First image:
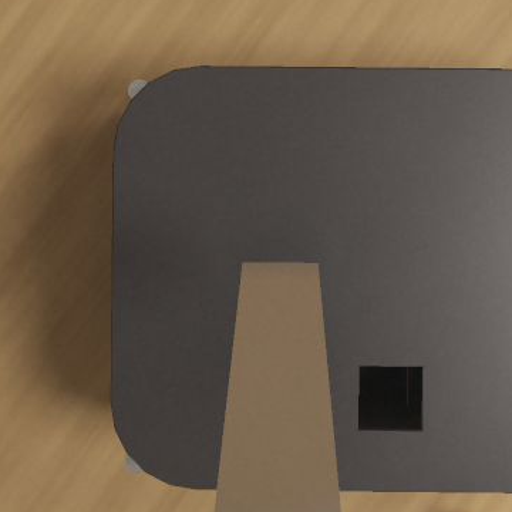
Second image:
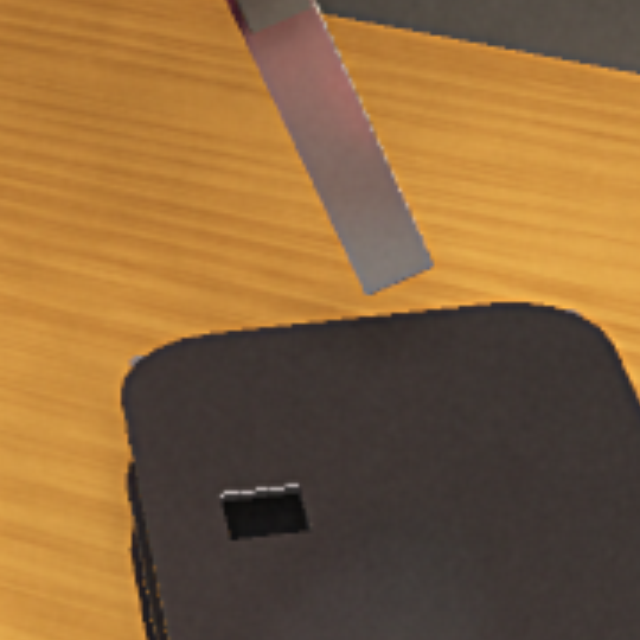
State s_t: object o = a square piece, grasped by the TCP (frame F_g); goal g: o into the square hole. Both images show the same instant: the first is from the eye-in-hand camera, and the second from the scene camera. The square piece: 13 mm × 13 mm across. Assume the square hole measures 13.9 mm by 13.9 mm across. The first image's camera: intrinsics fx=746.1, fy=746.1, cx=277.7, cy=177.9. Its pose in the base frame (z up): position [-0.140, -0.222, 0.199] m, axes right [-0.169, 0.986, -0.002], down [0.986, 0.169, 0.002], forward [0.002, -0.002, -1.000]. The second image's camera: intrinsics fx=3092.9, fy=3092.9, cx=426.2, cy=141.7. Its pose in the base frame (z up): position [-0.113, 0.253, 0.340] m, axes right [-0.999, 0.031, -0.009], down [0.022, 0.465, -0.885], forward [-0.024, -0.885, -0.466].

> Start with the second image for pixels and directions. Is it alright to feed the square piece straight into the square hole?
No. Tilt the square piece's tail end 21° to the right and 3° away from the viewer, pivoting on its tip. Shift the square piece 23.7 mm to the left and 28.3 mm toward the viewer. Then slide it straight in.
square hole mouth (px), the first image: (390, 398)
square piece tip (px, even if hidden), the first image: (279, 293)
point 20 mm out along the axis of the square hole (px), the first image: (406, 429)
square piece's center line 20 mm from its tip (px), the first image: (279, 359)
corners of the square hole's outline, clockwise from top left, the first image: (359, 366), (422, 367), (421, 430), (358, 429)
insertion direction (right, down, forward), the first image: [0.00, 0.00, 1.00]
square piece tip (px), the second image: (395, 266)
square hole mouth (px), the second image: (265, 512)
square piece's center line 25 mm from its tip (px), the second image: (342, 153)
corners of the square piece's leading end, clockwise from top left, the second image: (359, 263), (418, 237), (430, 268), (370, 295)
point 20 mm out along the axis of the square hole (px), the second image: (261, 414)
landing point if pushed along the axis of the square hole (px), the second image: (397, 418)
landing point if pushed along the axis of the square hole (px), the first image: (279, 270)
